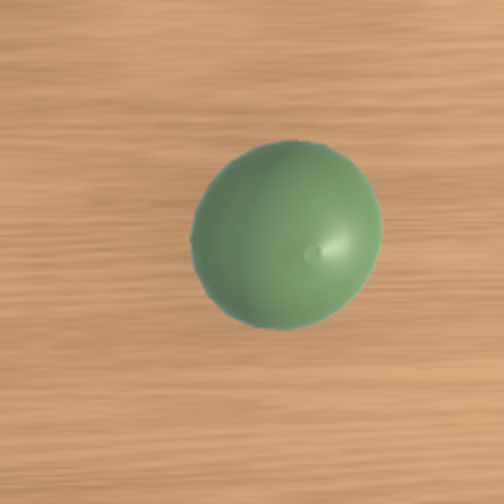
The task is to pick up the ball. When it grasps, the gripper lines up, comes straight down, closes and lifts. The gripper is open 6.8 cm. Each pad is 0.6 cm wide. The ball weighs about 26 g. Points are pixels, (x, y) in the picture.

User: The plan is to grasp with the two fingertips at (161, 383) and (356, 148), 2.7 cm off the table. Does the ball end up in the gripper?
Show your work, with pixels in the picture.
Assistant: Way in: clear.
The fingers overlap it by 1.7 cm from their tips.
Width at the pads: 4.2 cm
Once gripped, the pads press on it about 10° from head-on.
Weight: about 26 g
Center of mass: (284, 237), 0.2 cm horizontally from the middle of where it's gripped
The pads can hold that.
Answer: Yes
